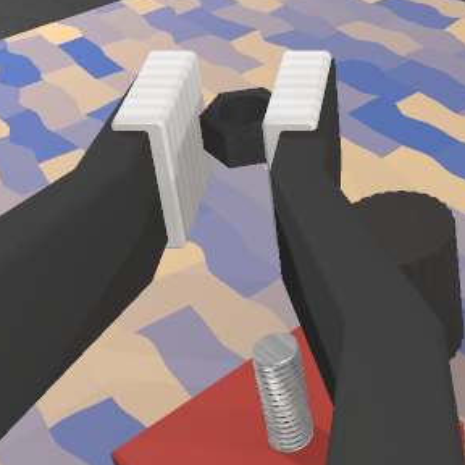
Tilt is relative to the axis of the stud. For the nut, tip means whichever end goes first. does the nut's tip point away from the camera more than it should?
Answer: yes
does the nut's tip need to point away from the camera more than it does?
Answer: no
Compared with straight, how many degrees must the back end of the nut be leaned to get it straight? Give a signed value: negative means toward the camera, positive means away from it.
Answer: +5°
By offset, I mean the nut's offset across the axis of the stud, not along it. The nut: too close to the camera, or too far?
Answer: Too far
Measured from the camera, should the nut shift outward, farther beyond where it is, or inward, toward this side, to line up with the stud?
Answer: Inward
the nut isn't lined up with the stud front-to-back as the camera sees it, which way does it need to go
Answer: forward, toward the camera
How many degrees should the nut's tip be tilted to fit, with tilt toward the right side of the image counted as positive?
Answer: 3°
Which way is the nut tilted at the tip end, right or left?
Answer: Left
